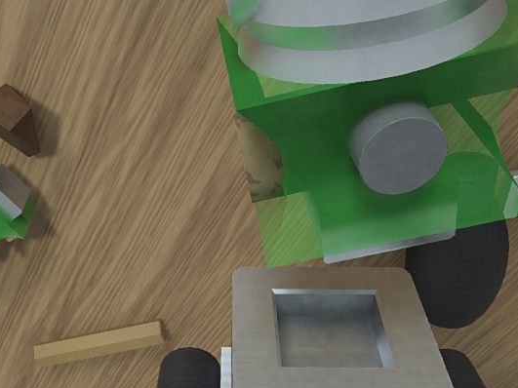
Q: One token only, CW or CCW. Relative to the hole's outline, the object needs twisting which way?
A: CW
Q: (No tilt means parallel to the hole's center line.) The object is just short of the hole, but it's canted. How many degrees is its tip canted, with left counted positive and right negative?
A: -10°
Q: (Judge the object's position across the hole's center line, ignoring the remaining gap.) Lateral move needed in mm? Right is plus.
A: -3 mm
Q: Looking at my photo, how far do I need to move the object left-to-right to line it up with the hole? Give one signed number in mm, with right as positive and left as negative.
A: -3 mm
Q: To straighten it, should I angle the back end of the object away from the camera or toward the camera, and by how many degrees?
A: Away from the camera, 7 degrees
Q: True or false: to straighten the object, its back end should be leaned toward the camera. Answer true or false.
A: false
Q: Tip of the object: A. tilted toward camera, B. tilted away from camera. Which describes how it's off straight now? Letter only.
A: B
